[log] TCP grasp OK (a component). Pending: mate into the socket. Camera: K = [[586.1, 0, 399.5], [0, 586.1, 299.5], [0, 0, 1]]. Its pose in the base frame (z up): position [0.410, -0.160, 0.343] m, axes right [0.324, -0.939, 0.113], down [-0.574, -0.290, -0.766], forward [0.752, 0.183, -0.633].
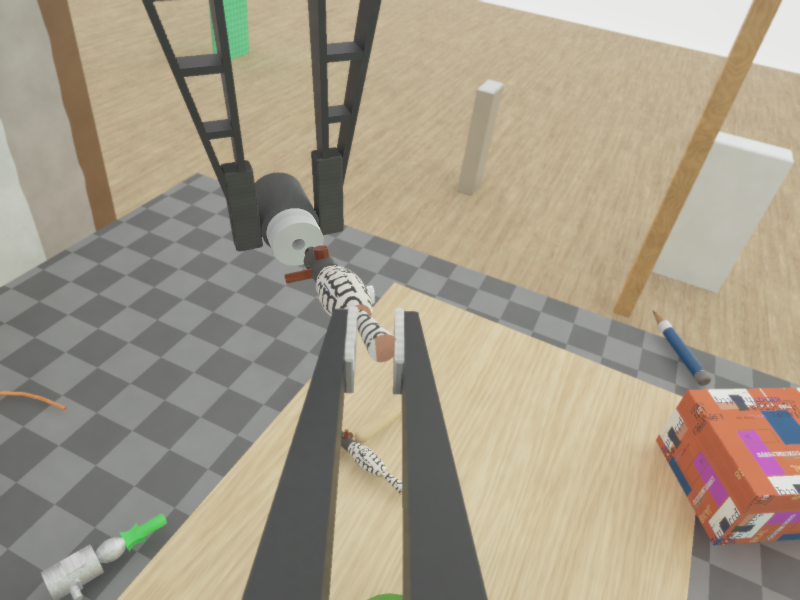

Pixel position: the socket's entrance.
(298,244)
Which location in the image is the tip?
(310,252)
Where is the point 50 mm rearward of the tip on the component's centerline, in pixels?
(355,311)
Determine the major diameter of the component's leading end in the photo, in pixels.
13 px
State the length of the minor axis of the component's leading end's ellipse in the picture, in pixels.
12 px
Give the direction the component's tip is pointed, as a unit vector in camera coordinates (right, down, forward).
[-0.37, -0.38, 0.85]
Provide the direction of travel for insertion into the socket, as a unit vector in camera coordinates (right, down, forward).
[-0.38, -0.63, 0.67]
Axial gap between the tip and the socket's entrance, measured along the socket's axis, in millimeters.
8.1 mm
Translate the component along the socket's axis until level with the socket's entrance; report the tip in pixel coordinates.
(304,239)
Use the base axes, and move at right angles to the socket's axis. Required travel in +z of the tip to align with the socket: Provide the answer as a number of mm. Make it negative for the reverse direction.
-2.1
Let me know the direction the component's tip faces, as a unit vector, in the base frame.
[0.74, 0.61, -0.29]
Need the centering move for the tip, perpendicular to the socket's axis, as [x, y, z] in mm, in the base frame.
[-1.3, 1.5, -2.1]
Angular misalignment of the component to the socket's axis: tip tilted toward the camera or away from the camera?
away
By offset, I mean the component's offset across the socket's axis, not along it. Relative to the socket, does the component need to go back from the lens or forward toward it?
Back from the lens, 1.2 mm.
